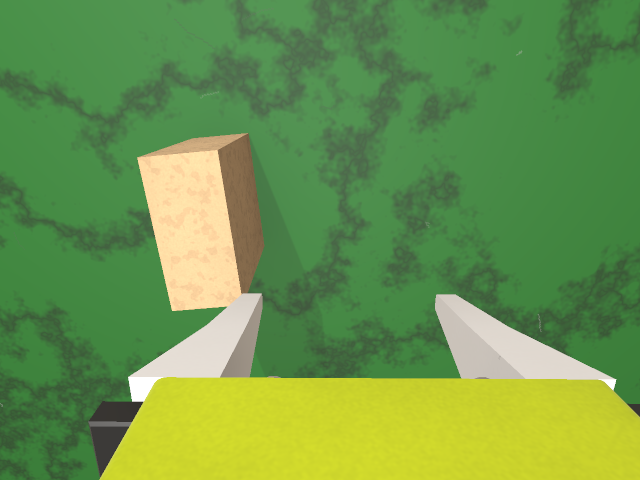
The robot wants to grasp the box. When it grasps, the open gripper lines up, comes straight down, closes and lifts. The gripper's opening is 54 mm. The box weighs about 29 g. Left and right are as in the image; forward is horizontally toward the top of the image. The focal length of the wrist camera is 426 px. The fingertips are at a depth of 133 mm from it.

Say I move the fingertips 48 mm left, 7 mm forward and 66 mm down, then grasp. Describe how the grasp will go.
It's held firmly, and lifts cleanly.

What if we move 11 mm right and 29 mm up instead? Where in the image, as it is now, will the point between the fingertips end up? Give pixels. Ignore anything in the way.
[400, 354]

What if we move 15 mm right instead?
[398, 300]

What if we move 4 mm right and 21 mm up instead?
[369, 335]

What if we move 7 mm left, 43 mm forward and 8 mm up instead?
[327, 167]
